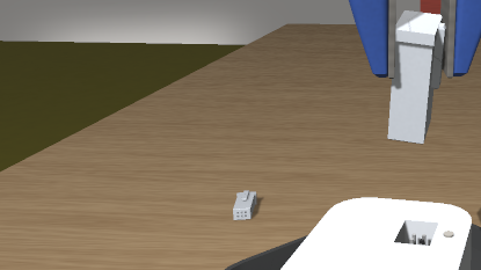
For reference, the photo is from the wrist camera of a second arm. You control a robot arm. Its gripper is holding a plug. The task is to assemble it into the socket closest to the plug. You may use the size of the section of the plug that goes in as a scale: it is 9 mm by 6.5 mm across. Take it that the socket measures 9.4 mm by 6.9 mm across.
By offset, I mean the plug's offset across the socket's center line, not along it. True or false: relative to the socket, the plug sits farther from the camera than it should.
False
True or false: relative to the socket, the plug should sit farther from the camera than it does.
True
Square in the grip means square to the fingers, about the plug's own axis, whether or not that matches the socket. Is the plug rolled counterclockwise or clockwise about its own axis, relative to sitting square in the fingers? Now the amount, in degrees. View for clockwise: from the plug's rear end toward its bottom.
clockwise, 16 deg
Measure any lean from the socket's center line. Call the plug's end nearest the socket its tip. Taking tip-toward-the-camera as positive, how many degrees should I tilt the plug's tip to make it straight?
11 degrees
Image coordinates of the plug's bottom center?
[409, 130]
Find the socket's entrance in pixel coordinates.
[416, 232]
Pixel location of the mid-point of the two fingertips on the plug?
[417, 71]
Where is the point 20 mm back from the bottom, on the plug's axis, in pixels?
[418, 29]
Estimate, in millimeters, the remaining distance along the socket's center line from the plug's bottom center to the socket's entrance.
21.0 mm
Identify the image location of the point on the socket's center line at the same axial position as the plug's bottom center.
[417, 128]
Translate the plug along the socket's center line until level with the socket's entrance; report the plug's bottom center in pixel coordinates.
[409, 235]
